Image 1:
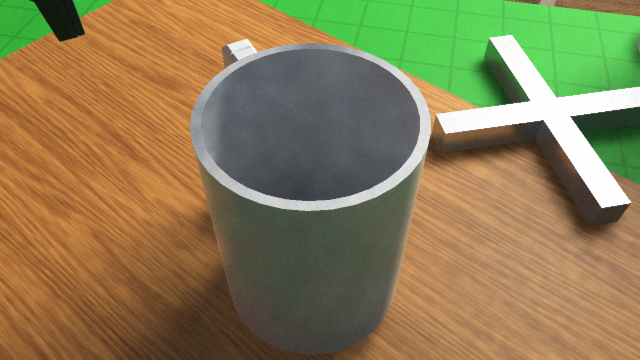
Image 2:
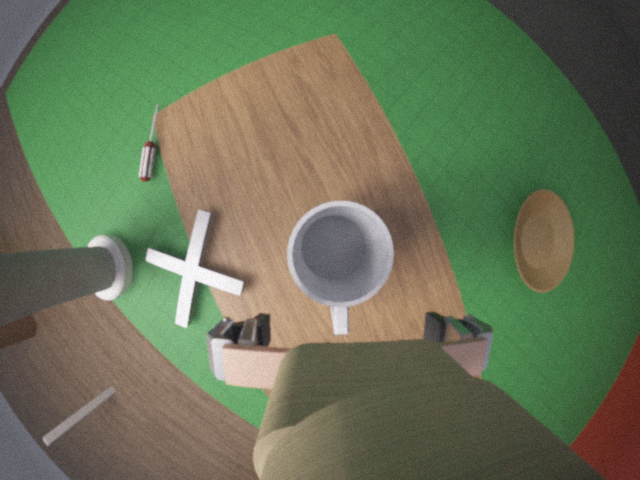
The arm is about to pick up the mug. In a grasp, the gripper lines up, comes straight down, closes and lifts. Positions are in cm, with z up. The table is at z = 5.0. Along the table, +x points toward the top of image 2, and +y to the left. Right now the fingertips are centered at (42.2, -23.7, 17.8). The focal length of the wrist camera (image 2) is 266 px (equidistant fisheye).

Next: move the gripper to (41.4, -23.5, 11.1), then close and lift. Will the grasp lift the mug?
Yes.
